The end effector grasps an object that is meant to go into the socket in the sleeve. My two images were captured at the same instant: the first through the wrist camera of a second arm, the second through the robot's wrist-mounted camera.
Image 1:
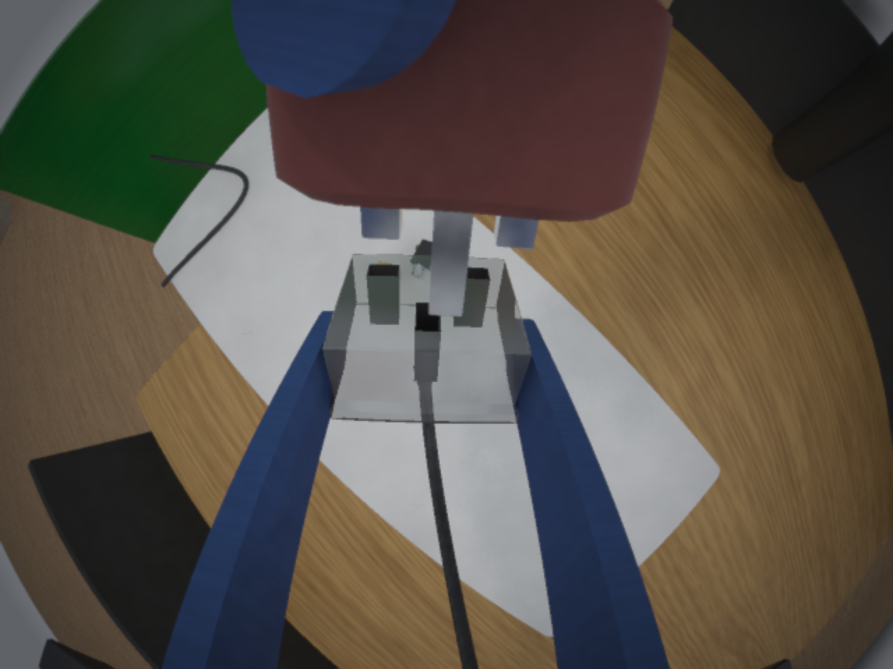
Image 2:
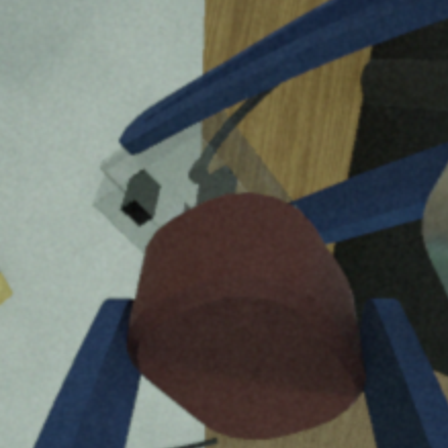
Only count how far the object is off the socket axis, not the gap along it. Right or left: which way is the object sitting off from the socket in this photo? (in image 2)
right
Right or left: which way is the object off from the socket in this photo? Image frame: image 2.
It's off to the right.
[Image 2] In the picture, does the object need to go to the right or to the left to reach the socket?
It needs to go to the left.
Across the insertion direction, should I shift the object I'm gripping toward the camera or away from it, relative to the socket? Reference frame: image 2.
I should shift it away from the camera.
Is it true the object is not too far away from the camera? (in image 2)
Yes
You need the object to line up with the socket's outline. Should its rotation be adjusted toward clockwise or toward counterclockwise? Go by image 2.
It should be adjusted toward counterclockwise.
